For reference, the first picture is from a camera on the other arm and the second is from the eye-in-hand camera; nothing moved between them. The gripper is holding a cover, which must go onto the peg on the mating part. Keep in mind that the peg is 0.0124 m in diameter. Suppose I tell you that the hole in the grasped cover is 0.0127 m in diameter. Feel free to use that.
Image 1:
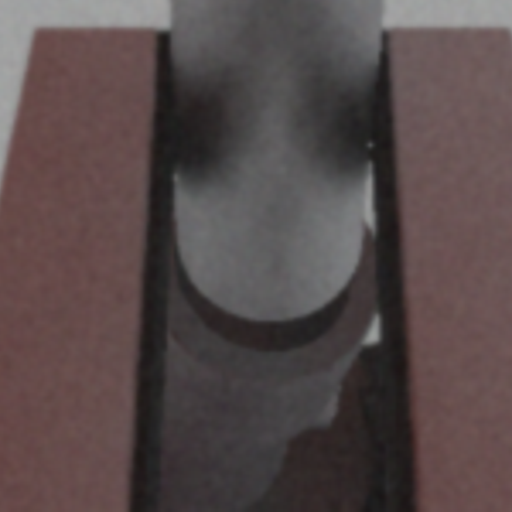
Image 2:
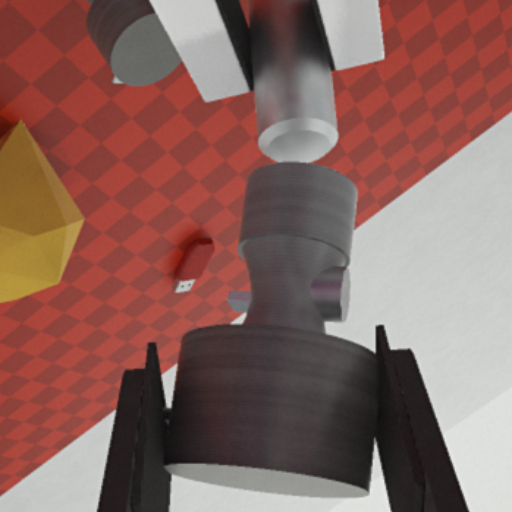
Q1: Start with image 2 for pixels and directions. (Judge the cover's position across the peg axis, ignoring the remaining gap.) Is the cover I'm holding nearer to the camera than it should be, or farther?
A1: It's farther than it should be.
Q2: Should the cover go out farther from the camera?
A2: No
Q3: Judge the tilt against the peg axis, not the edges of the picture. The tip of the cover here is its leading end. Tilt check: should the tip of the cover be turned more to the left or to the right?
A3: left
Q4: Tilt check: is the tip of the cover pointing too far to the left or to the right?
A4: right
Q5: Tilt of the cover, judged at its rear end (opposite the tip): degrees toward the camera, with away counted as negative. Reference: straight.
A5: -3°
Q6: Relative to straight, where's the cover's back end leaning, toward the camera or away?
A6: It's leaning away from the camera.
